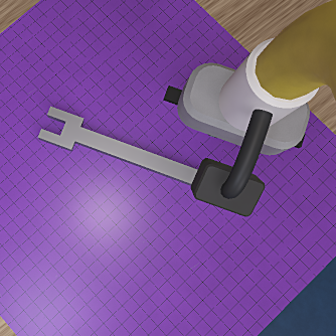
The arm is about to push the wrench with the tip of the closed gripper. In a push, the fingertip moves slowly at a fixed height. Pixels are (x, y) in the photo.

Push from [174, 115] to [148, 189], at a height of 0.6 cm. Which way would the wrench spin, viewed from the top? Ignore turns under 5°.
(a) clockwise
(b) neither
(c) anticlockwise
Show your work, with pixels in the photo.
In the photo, it goes mostly down.
The center of mass is at [123, 152].
The push's line passes right of the center of mass.
Pushing down, right of the center of mass, turns it clockwise.
Answer: a
